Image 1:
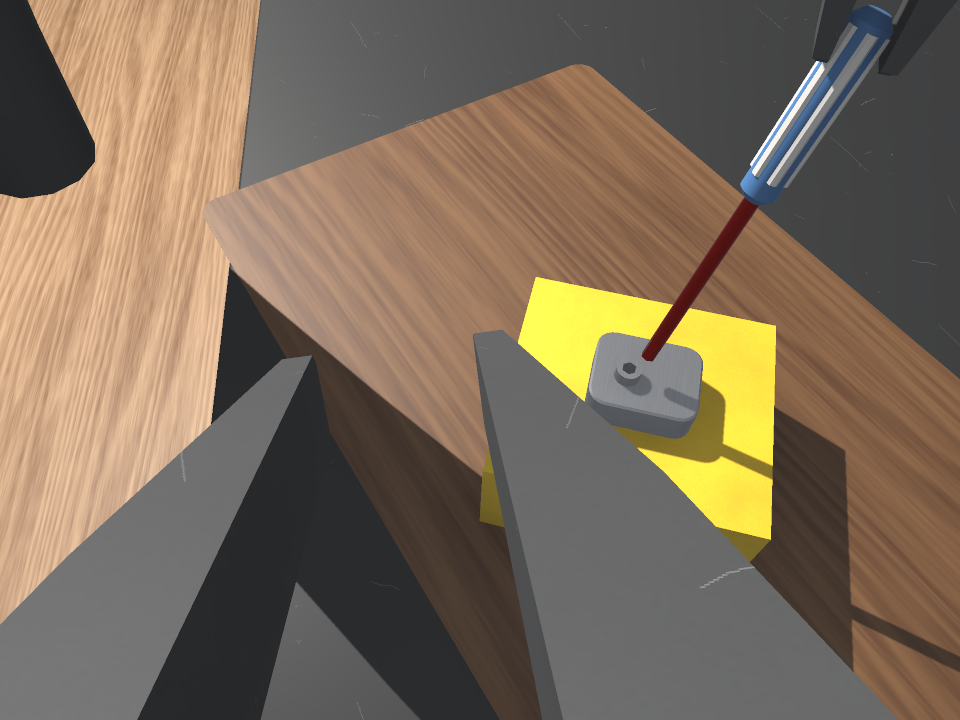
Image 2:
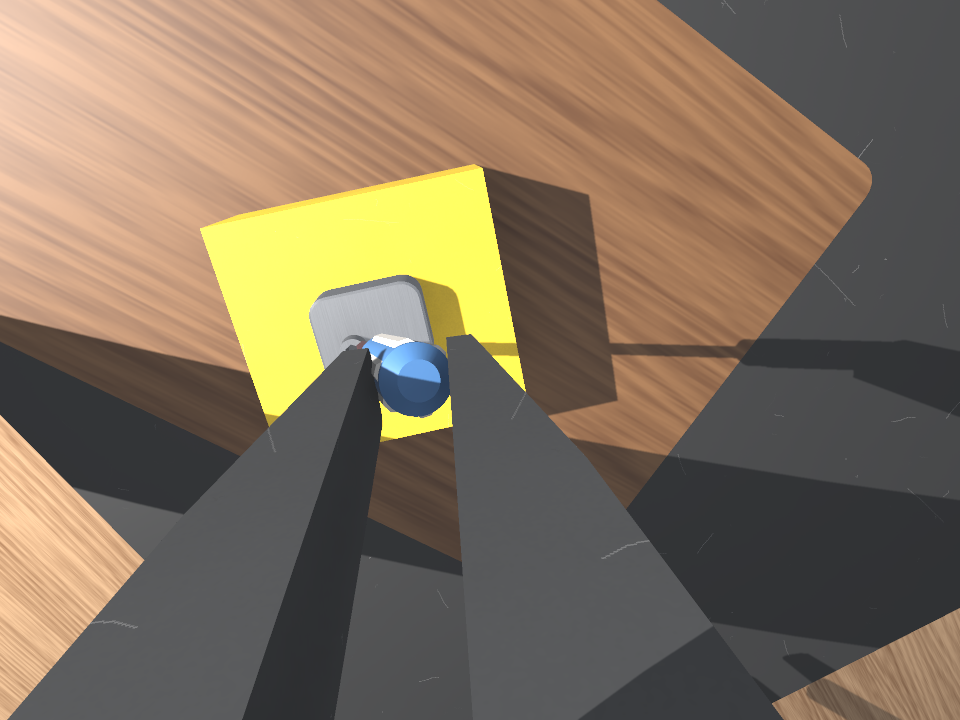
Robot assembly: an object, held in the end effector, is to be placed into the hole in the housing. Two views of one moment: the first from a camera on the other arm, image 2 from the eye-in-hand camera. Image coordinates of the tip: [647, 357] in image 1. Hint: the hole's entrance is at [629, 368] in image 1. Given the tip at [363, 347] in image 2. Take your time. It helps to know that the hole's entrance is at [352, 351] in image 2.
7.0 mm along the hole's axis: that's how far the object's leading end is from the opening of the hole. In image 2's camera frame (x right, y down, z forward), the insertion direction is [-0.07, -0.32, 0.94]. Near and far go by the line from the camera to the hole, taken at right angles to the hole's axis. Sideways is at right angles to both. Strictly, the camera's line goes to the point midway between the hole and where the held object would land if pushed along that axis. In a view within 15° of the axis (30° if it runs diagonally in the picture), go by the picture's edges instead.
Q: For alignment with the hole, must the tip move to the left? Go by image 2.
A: Yes
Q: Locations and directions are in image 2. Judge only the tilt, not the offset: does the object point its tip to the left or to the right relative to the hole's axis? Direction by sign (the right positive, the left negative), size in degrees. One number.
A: -4
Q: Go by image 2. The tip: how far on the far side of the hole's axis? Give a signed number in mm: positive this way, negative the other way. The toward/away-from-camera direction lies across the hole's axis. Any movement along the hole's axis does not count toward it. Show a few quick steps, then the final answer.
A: Image 2: tip at [363, 347], hole at [352, 351]
Image 1: tip at [647, 357], hole at [629, 368]
Let g be the gap along the axis, d the offset away from image 2's camera, and s the offset to the right in image 2
s ≈ 3.6 mm
In image 2 it looks -3.0 mm out along the axis: 0.33 g + 0.94 d - 0.02 s = -3.0
In image 1 it looks 7.0 mm out along the axis: 0.59 g - 0.73 d - 0.35 s = 7.0
Solving: g = 7.1 mm, d = -5.6 mm
=> -5.6
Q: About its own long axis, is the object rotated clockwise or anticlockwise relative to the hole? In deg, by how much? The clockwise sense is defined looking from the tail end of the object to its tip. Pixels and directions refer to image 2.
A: Clockwise, 5 degrees
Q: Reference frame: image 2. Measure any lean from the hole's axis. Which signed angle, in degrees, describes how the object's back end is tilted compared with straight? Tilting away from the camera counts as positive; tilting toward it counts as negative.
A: -18°
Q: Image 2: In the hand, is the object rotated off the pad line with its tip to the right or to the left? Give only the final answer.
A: Left
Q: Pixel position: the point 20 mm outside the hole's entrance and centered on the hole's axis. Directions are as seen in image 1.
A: [638, 341]
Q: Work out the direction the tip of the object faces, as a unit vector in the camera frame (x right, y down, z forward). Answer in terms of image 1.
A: [-0.29, 0.67, 0.68]
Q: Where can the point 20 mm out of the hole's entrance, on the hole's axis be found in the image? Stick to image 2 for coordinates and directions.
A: [346, 367]
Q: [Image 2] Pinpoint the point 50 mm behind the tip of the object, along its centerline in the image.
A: [373, 353]
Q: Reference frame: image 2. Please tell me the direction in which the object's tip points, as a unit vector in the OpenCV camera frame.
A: [-0.25, -0.05, 0.97]
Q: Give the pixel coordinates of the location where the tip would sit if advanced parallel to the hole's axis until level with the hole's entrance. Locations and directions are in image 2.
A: [365, 342]
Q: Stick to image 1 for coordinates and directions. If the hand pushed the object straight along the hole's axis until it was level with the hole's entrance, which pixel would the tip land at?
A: [643, 366]
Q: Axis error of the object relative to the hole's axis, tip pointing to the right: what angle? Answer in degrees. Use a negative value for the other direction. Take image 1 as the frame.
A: -11
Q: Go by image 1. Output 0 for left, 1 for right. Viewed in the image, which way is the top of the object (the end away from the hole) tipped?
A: 1
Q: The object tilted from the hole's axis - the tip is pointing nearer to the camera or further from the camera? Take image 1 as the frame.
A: Nearer
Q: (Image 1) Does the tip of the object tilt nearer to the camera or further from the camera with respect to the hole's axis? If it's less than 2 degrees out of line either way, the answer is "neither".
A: Nearer
